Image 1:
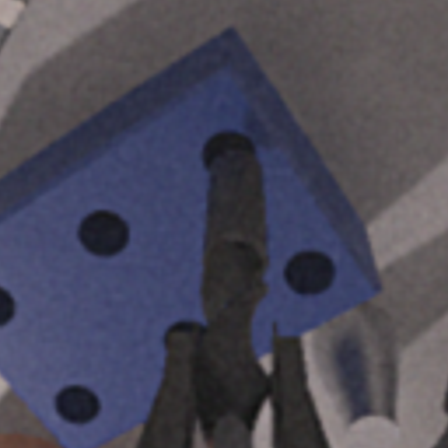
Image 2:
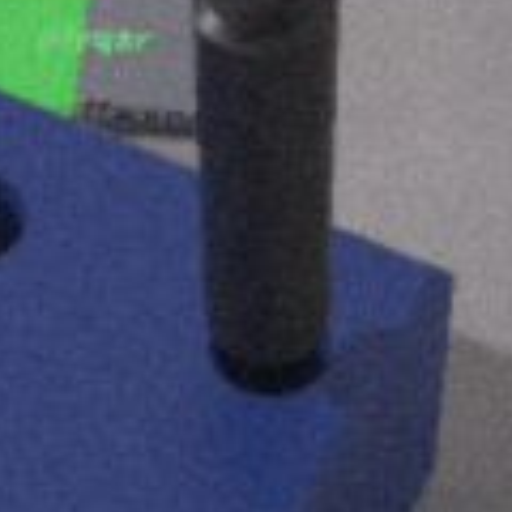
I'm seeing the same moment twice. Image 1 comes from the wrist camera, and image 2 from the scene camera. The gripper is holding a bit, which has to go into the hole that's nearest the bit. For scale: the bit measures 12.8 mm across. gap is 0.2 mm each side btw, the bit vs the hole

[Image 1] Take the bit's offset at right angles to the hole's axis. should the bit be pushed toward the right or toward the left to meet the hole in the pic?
toward the left
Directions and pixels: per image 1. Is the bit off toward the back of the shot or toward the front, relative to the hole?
Toward the back
